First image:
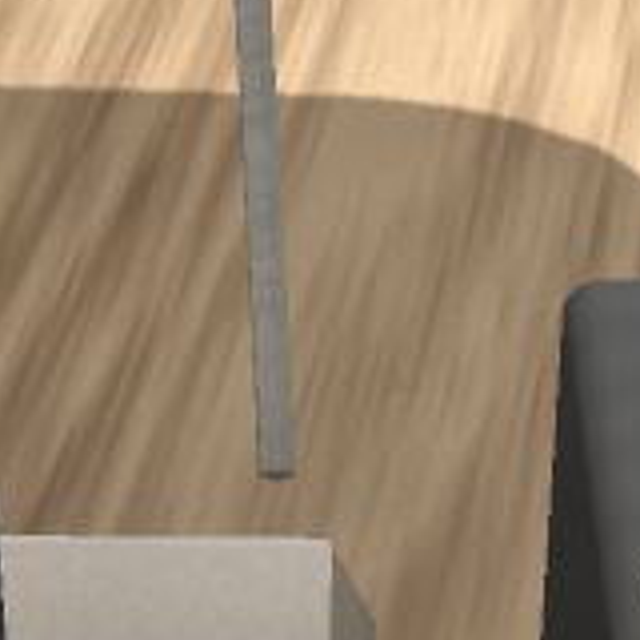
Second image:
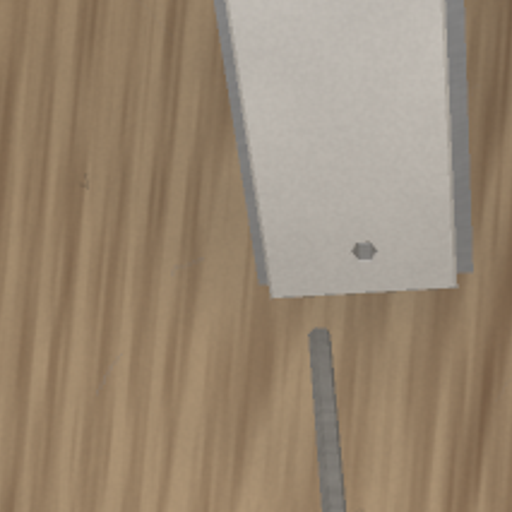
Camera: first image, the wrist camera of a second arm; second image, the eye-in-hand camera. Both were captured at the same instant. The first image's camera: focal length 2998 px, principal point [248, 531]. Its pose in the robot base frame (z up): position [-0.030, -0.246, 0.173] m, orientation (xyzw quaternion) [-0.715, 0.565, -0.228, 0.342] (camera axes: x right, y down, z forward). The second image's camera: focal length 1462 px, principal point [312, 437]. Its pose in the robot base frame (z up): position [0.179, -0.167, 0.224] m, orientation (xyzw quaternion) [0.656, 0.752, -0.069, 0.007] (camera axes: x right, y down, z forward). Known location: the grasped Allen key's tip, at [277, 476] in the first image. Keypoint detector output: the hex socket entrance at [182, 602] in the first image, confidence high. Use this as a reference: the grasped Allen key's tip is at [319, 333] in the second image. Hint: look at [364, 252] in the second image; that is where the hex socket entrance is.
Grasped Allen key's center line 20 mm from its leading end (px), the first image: [265, 242]
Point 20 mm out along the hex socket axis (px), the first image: [187, 351]
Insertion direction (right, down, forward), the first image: [-0.02, 0.99, -0.12]
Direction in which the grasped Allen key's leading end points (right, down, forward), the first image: [0.05, 0.97, -0.25]
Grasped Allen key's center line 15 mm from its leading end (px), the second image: [325, 412]
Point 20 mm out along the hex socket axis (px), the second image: [362, 339]
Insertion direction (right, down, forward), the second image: [0.04, -0.69, 0.73]
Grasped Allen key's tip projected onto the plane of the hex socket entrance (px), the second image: [321, 287]
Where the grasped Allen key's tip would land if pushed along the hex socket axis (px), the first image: [275, 610]
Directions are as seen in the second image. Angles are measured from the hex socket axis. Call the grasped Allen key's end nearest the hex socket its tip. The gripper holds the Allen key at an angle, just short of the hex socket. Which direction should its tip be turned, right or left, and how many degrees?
Right, 5 degrees
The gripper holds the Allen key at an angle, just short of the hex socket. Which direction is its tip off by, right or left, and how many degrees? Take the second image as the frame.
Left, 5 degrees
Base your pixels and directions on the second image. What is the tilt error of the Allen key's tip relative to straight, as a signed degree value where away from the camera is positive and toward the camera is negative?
-7°
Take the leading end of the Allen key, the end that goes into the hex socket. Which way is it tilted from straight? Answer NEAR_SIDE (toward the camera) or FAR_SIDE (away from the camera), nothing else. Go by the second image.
NEAR_SIDE
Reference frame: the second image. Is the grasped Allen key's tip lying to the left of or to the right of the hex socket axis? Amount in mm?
6.1 mm left
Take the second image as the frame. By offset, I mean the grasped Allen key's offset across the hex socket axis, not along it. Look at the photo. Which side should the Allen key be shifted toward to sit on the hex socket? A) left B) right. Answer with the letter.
B
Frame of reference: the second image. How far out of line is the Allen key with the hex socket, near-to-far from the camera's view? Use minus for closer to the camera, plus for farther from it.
+6.8 mm
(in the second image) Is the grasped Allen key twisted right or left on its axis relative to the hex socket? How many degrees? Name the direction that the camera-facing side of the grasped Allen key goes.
Unclear from this view: somewhere between 14° right and 44° right. A closer look or another angle would help.
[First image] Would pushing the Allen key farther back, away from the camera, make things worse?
Yes
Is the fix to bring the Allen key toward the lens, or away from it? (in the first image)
Toward the lens, 5.2 mm.
